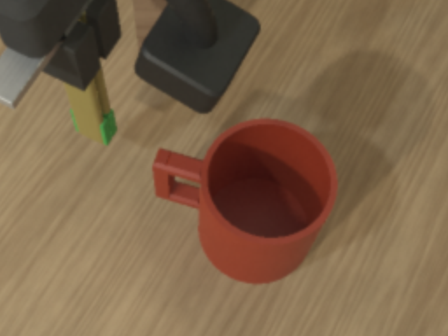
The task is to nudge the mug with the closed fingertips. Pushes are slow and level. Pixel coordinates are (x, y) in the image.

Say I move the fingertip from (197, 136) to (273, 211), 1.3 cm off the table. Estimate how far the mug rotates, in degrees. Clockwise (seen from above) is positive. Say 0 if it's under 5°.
44
